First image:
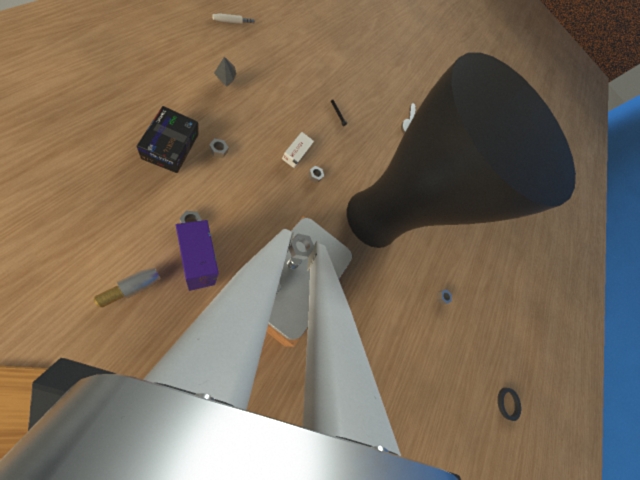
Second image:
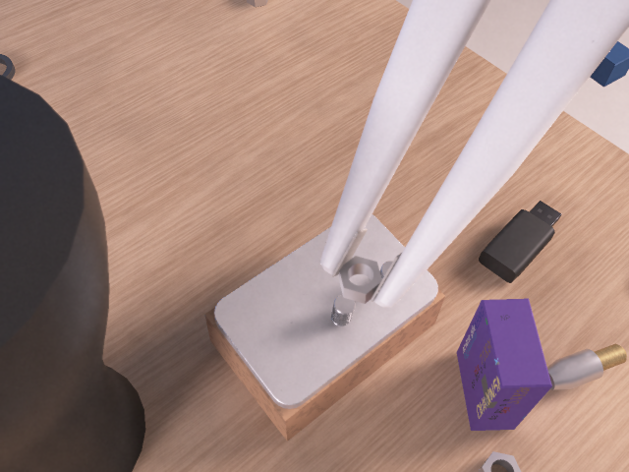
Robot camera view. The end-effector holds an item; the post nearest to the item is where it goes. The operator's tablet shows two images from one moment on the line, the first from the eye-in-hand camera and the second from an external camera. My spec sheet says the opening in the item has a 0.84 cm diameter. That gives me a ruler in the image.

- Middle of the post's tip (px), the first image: (296, 259)
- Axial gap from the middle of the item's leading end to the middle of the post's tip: 19 mm
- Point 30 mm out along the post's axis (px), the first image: (309, 243)
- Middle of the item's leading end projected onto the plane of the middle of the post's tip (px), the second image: (352, 307)

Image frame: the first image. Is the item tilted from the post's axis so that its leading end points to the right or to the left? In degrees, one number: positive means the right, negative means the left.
-6.5

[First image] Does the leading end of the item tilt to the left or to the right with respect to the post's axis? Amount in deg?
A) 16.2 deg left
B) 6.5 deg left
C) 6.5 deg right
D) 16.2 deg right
B

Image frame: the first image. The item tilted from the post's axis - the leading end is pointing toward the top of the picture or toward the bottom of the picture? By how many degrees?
2.4 deg up
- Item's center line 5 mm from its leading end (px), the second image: (360, 277)
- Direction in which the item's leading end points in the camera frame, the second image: [0.03, 0.57, 0.82]
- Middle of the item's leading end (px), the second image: (359, 285)
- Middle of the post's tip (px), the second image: (344, 303)
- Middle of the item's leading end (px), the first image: (298, 248)
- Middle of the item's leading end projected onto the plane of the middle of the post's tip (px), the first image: (291, 257)
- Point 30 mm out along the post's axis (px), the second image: (355, 265)
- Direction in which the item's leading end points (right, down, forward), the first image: [-0.42, 0.31, 0.85]

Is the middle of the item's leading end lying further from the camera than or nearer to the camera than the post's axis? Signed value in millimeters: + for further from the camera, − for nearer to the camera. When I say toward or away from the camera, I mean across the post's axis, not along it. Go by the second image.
-1
